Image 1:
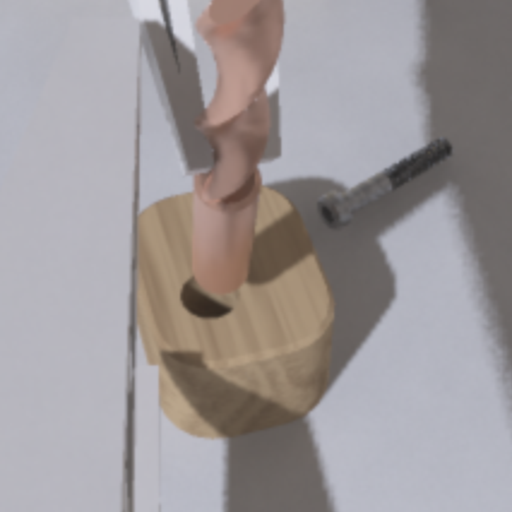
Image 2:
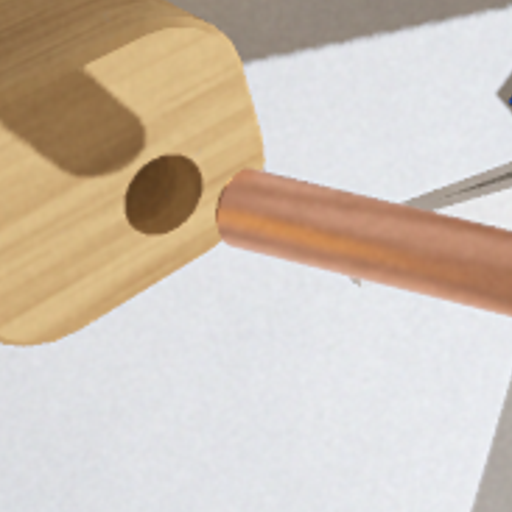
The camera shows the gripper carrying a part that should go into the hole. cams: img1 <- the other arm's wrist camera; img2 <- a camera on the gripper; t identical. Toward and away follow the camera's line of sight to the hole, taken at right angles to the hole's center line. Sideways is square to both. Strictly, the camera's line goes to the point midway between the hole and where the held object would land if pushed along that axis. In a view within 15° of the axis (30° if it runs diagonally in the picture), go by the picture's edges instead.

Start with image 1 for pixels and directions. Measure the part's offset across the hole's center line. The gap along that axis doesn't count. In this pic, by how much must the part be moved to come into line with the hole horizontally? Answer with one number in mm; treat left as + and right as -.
+2.0 mm
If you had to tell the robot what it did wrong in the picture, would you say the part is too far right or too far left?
I'd say it's too far right.
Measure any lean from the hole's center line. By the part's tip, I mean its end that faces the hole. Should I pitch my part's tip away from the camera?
No.
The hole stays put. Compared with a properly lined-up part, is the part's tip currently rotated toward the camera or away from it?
The tip is rotated 21° away from the camera.
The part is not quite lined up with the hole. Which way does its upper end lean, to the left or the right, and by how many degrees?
To the right, 2°
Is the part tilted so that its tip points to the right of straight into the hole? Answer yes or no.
no
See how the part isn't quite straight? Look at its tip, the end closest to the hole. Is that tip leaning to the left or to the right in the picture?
Left
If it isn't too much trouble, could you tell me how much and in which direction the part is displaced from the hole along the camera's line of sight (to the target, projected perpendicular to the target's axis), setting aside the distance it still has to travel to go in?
2.6 mm toward the camera
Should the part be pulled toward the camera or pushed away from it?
pushed
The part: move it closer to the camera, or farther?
Farther
